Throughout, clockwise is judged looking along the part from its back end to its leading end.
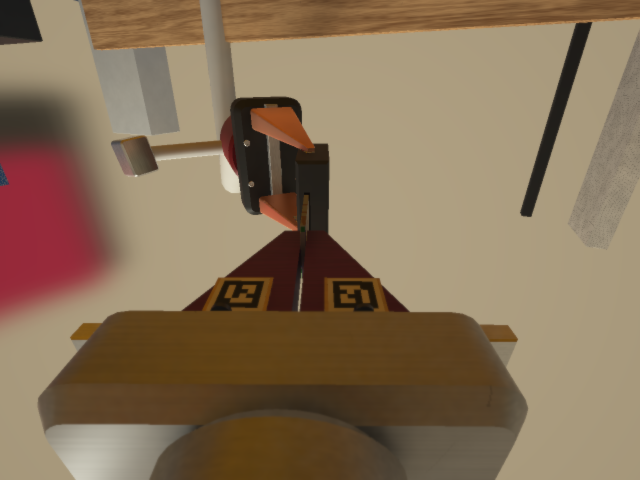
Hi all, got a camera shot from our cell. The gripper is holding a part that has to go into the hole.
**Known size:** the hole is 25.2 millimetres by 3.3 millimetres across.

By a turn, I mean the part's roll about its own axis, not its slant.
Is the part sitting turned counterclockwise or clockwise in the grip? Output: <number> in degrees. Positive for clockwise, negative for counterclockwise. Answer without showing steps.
0
